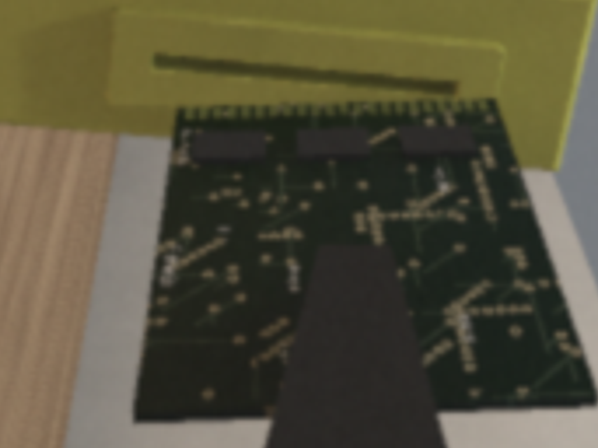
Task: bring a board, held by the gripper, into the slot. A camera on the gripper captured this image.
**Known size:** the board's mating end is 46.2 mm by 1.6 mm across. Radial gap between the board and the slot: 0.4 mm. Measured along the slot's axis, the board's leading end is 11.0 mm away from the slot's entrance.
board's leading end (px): (337, 106)
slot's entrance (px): (307, 76)
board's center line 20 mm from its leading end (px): (343, 176)
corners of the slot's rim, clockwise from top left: (153, 54), (459, 82), (456, 97), (152, 69)
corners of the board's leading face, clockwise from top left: (179, 106), (492, 97), (492, 107), (180, 115)
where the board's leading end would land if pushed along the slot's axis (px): (331, 76)
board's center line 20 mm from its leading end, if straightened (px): (347, 170)

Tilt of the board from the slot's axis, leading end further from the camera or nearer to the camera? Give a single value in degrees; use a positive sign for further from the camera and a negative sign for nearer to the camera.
-2

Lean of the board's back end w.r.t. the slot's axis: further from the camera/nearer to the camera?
further

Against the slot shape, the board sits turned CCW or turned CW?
CCW

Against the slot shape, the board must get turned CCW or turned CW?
CW

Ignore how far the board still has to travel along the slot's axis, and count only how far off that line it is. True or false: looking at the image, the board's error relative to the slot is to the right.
True

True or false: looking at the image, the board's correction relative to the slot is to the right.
False

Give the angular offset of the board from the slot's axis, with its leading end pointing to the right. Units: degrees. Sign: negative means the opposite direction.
2

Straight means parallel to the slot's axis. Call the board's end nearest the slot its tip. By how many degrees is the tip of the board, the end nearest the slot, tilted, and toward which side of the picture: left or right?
2° to the right
